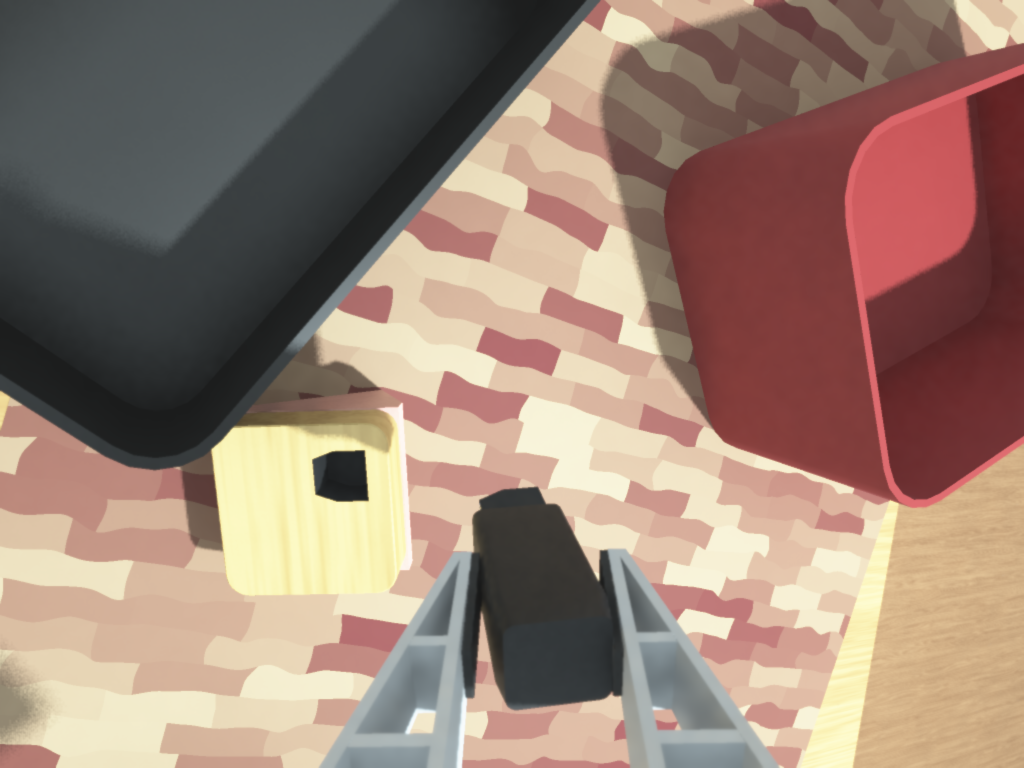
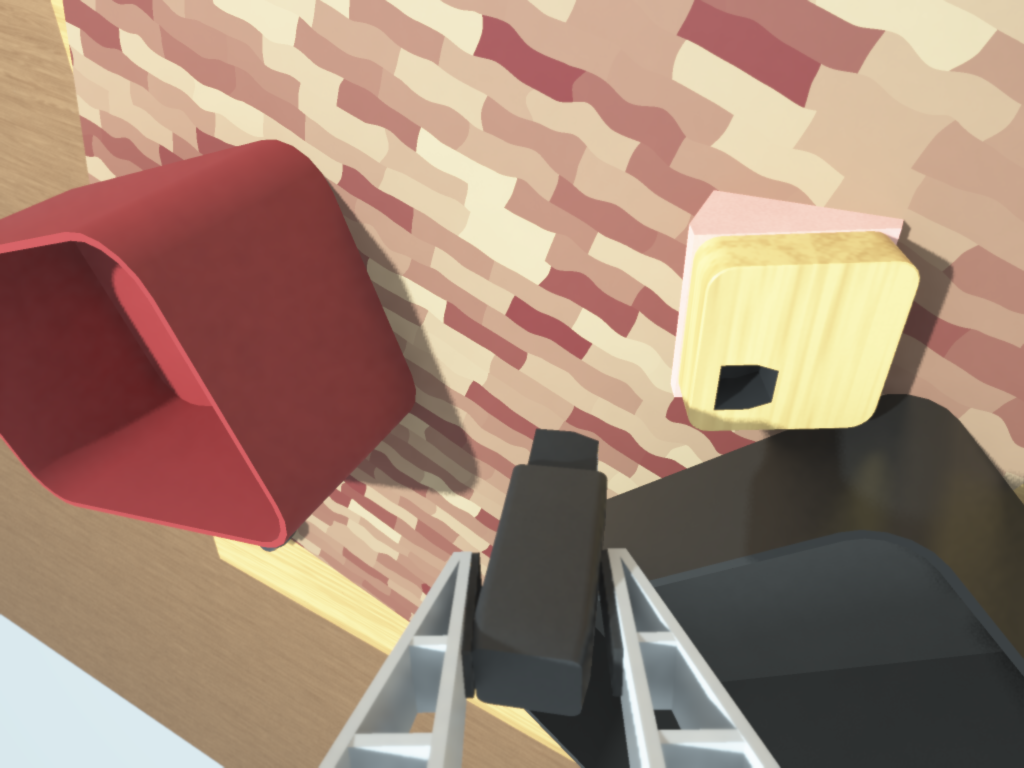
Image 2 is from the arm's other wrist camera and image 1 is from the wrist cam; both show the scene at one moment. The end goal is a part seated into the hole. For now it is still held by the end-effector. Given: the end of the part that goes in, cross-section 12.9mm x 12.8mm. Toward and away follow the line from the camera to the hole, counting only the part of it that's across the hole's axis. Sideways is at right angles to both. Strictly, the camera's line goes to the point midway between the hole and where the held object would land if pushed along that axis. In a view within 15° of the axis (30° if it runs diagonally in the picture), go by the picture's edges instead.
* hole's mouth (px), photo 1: (340, 476)
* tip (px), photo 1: (509, 515)
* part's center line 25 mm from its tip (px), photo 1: (527, 571)
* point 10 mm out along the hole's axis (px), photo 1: (329, 490)
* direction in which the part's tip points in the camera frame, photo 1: [-0.14, -0.24, 0.96]
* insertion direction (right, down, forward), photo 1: [0.03, -0.20, 0.98]
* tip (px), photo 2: (567, 454)
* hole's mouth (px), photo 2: (746, 387)
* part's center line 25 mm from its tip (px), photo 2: (551, 543)
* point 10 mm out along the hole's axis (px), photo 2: (757, 415)
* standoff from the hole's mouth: 23.4 mm
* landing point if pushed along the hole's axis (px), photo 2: (562, 385)
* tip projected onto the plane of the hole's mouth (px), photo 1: (512, 480)

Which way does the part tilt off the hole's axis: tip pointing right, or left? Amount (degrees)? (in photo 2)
8 degrees right

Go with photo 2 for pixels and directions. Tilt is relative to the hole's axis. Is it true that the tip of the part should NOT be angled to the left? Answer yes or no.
no

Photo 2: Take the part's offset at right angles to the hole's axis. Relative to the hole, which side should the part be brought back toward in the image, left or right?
Right

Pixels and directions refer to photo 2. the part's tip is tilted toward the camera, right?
no

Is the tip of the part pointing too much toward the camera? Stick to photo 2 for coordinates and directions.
No

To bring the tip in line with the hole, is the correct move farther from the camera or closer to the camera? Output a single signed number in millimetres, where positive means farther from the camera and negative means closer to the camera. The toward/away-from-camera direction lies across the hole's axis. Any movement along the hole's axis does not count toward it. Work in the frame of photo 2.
13.0
